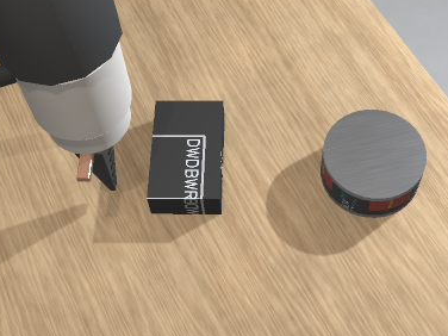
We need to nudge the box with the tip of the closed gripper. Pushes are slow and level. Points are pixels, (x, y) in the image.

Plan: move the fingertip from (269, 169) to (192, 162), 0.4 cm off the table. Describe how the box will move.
It slides along with almost no turn.
